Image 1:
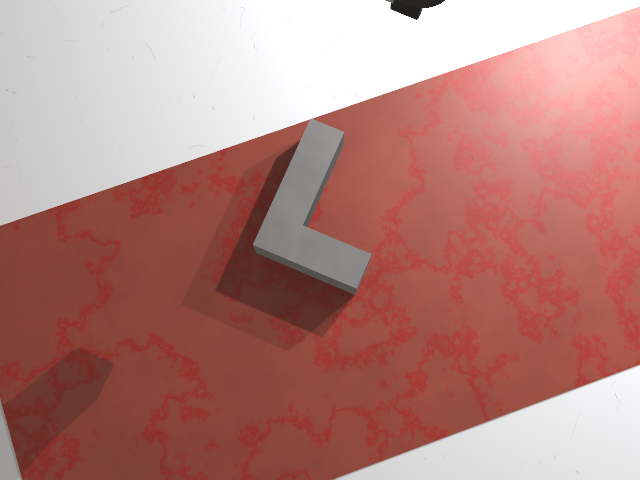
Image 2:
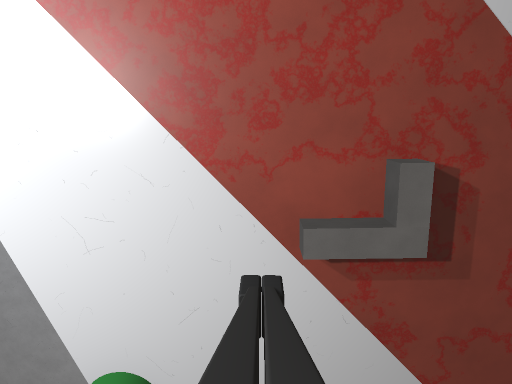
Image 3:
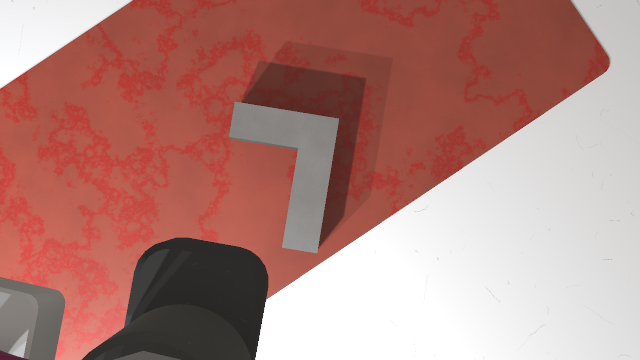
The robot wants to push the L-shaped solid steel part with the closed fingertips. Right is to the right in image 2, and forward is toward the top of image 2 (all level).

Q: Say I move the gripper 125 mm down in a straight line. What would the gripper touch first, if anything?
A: Nothing
